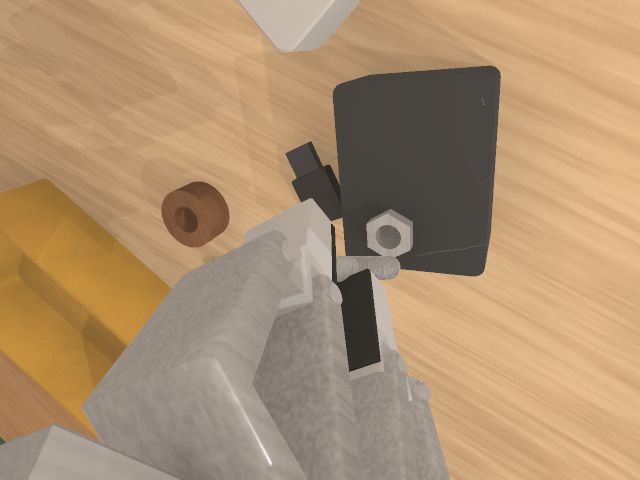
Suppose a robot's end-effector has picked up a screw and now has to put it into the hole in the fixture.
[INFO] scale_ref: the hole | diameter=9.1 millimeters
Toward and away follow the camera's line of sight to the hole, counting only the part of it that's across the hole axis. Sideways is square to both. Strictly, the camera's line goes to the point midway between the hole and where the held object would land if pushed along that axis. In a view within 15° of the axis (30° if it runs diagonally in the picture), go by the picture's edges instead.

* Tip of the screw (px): (391, 267)
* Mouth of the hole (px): (388, 237)
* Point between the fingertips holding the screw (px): (319, 262)
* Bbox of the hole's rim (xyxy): [375, 225, 400, 249]
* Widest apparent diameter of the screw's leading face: 23 px
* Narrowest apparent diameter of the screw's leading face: 18 px
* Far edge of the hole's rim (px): (382, 247)
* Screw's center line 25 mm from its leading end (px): (341, 268)
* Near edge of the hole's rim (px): (394, 227)
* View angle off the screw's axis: 36°
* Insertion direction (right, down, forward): [0.39, -0.40, 0.83]
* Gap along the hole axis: 7 mm
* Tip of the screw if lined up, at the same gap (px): (382, 246)
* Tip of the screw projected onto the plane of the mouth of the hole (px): (396, 258)
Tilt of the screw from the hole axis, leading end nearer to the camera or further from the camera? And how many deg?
Further, 9°
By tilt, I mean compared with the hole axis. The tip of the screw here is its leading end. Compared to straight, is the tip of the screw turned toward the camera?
No
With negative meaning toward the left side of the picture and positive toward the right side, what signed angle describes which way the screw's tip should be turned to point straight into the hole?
-31°
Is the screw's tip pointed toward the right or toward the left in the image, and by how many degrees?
Toward the right, 31°
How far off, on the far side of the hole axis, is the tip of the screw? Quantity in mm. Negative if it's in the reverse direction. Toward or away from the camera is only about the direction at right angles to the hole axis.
5
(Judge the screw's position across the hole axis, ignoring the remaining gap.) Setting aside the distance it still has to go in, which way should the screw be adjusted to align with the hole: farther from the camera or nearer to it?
Nearer
